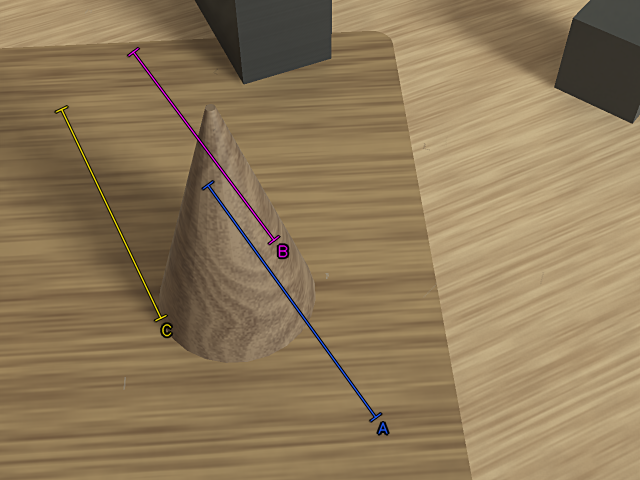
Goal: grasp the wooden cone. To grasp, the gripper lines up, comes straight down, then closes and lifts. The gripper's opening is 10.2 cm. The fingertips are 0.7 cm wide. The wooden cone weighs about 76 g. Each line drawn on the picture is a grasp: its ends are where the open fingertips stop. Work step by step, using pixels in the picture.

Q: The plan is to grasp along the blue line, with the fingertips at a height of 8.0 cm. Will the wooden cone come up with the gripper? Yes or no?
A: Open fingertips: (207, 185) and (375, 417)
Way in: a finger hits the wooden cone at (202, 135).
Answer: No
